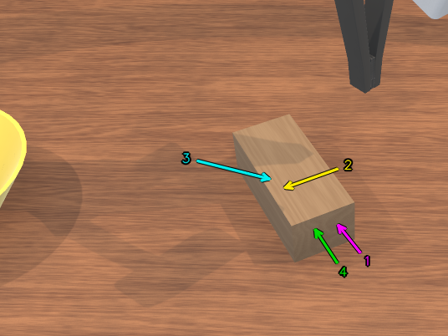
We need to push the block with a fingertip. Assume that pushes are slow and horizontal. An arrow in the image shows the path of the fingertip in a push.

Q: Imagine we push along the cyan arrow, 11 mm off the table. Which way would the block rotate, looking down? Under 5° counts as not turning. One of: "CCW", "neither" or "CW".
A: CW
